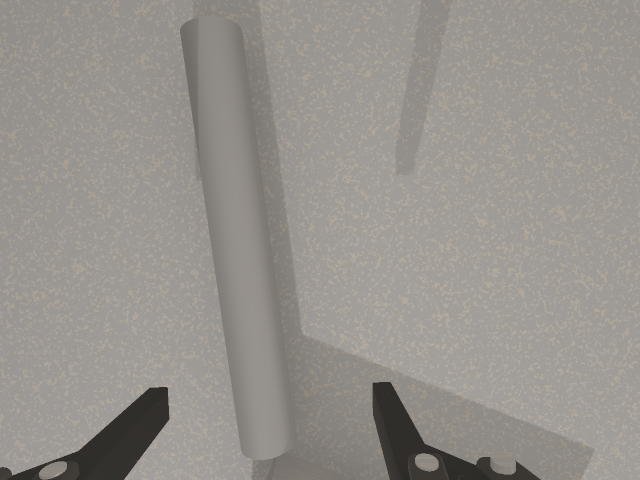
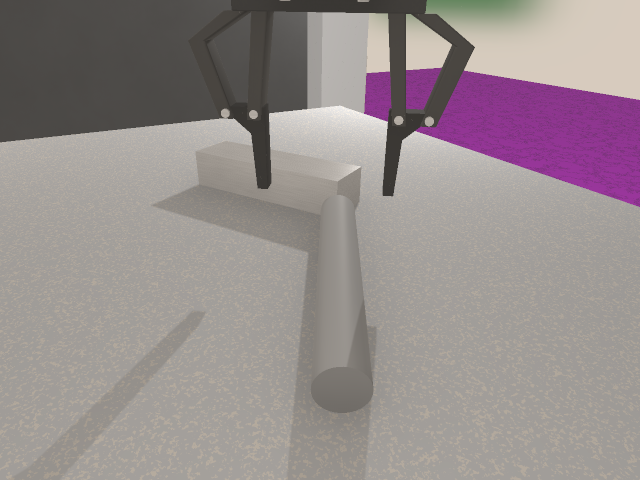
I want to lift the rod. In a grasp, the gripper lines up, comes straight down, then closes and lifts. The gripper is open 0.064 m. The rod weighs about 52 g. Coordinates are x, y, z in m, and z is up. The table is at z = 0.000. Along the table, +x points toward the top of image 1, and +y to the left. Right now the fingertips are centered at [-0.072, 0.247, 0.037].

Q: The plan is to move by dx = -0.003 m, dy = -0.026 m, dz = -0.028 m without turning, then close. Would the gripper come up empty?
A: Yes.

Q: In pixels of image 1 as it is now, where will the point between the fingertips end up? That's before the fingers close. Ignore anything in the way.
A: [346, 373]

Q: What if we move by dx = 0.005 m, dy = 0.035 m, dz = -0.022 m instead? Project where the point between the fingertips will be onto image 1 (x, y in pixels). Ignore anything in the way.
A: [184, 359]
